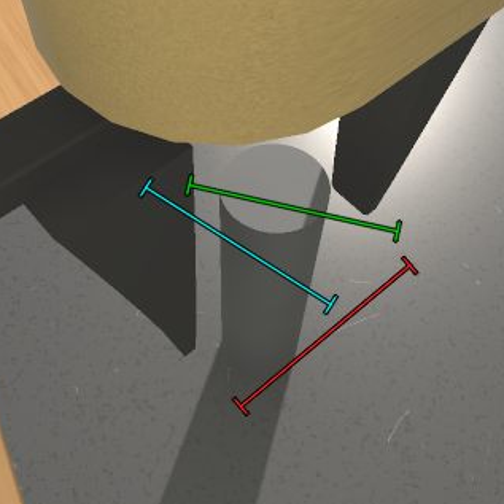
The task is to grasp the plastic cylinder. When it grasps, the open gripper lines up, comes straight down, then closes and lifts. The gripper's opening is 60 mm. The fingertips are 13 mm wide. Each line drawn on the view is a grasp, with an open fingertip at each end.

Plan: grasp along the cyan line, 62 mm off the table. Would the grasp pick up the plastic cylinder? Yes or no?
Yes
